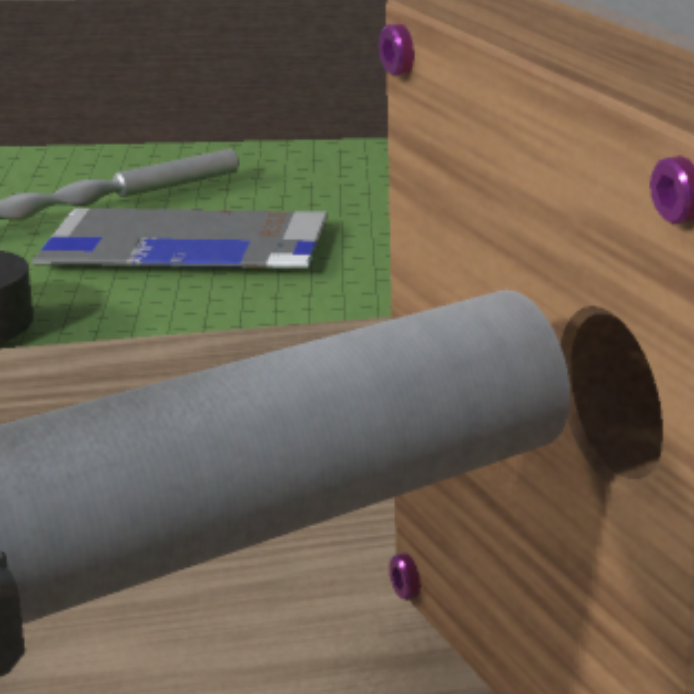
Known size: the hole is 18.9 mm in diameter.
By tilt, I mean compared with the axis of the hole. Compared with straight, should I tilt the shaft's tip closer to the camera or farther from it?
Closer to the camera.
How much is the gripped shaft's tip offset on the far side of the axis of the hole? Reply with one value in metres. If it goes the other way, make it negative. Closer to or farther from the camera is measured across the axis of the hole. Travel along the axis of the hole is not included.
0.0023
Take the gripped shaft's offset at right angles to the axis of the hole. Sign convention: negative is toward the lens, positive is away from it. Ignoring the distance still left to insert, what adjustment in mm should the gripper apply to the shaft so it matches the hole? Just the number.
-2.3
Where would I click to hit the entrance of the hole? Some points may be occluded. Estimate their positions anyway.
(608, 398)
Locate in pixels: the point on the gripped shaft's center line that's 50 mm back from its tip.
(77, 503)
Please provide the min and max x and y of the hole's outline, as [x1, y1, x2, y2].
[563, 315, 657, 481]
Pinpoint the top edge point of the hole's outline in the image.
(586, 316)
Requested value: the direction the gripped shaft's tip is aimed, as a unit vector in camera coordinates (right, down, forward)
[0.80, -0.19, 0.58]
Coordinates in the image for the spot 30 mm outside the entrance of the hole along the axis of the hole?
(361, 466)
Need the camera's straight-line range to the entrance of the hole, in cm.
17.9 cm
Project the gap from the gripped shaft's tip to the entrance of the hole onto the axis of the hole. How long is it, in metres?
0.0083 m
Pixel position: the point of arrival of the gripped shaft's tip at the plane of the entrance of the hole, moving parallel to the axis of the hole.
(585, 352)
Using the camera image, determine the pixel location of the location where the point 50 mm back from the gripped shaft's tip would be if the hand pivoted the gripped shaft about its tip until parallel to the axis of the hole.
(62, 484)
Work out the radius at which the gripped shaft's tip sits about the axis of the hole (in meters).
0.0061 m
